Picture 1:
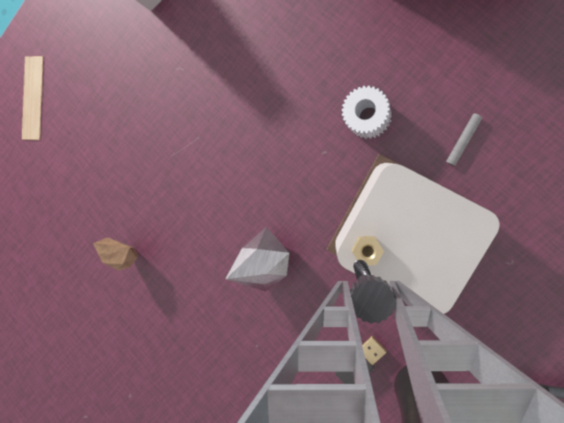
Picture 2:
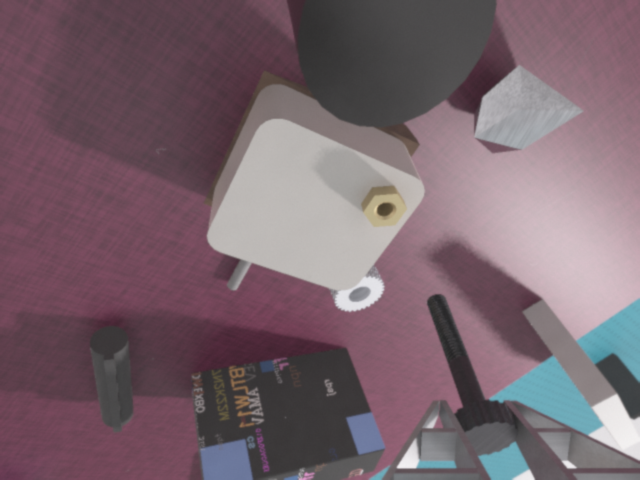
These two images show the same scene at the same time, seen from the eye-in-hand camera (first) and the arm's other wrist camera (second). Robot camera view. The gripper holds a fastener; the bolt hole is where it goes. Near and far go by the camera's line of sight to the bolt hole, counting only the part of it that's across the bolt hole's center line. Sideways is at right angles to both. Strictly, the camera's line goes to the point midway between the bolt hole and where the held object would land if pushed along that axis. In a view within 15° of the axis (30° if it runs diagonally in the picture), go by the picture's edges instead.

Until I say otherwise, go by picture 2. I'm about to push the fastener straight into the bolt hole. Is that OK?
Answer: Not yet. Shift the fastener 6.1 mm left and 5.9 mm to the near side. Then guide it straight in.
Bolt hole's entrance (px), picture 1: [368, 251]
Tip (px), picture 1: [360, 266]
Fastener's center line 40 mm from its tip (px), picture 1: [371, 297]
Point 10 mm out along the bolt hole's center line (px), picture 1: [370, 256]
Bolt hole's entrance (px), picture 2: [385, 210]
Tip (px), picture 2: [436, 300]
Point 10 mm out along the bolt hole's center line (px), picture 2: [390, 227]
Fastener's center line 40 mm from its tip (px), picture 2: [480, 421]
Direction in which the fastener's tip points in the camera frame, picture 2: [-0.08, -0.61, 0.79]
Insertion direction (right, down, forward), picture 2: [-0.08, -0.61, 0.79]
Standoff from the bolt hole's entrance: 42.5 mm
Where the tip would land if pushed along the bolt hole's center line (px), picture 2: [405, 217]
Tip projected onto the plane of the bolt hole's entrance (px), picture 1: [352, 245]
